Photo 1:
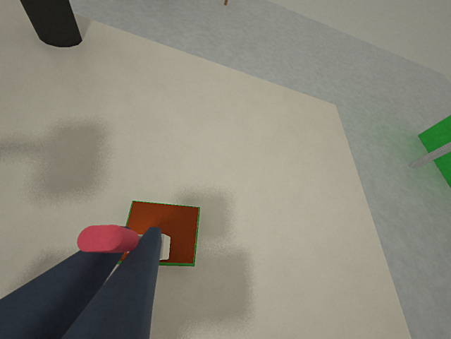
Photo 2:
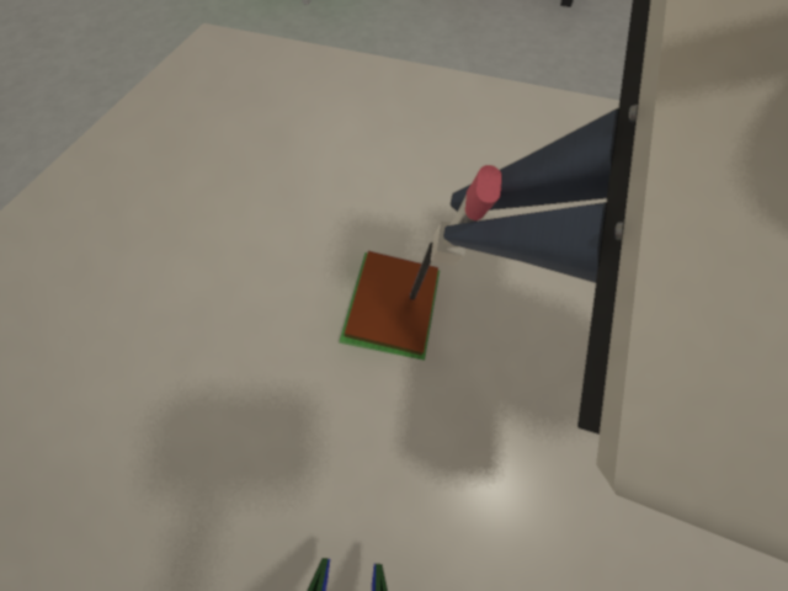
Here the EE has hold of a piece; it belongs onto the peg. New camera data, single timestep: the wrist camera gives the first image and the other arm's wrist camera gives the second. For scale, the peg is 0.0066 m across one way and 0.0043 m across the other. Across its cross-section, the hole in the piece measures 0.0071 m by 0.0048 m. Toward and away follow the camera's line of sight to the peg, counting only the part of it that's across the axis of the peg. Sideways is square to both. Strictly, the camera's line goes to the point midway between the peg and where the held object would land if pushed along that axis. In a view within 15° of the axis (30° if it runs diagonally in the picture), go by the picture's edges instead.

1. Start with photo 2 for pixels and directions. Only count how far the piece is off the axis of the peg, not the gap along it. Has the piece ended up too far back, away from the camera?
No

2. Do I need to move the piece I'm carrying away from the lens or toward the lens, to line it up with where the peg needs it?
I need to move it away from the lens.

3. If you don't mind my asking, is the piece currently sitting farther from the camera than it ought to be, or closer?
closer

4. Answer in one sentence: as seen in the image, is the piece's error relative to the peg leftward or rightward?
Its error is rightward.

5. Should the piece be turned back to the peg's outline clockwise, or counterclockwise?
clockwise

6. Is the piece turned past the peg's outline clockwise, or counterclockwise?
counterclockwise

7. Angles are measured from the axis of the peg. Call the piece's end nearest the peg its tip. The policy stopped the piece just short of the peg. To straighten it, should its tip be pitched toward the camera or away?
Its tip should be pitched toward the camera.

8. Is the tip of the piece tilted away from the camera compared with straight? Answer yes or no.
yes

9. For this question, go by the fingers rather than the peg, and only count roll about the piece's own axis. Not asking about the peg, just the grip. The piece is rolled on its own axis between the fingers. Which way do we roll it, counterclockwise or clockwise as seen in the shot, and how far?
Clockwise, 4°

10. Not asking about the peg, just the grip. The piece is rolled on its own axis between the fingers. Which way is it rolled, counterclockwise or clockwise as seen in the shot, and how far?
Counterclockwise, 4°
